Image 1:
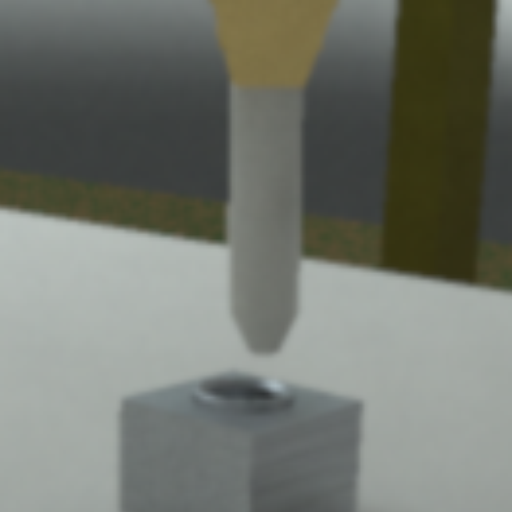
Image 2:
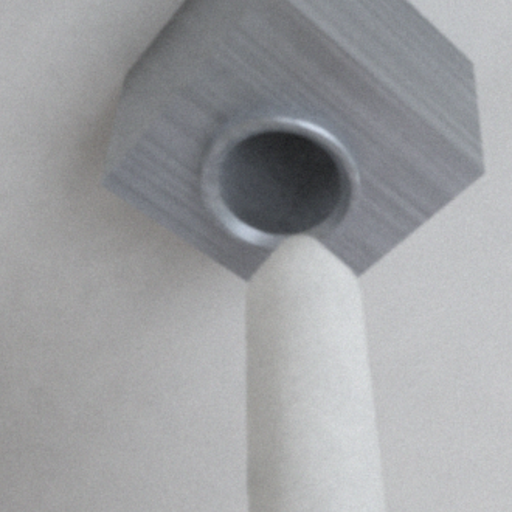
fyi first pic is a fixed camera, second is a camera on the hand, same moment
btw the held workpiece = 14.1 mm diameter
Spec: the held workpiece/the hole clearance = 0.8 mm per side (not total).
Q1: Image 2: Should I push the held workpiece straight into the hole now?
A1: Not yet. Swing the held workpiece's rear end 4° to the left and 2° away from the viewer, pivoting on its tip. Shift the held workpiece 3.1 mm to the left and 3.8 mm toward the viewer. Then slide it straight in.
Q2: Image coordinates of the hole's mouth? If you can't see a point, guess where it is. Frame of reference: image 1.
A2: [243, 388]
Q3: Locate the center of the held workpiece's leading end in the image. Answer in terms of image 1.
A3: [264, 352]
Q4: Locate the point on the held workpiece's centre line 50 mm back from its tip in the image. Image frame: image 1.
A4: [266, 100]
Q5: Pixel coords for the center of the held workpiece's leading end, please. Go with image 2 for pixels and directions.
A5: [300, 254]
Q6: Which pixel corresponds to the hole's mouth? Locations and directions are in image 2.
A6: [279, 191]
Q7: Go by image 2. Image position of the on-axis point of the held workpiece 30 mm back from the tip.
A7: [311, 430]
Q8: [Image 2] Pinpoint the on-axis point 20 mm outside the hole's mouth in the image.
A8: [271, 301]
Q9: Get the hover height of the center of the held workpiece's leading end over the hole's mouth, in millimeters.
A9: 7.1 mm
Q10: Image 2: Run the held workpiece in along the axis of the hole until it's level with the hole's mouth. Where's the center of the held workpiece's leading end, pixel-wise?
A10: [302, 218]
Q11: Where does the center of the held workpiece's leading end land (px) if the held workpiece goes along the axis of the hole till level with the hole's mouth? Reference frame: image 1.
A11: [262, 386]
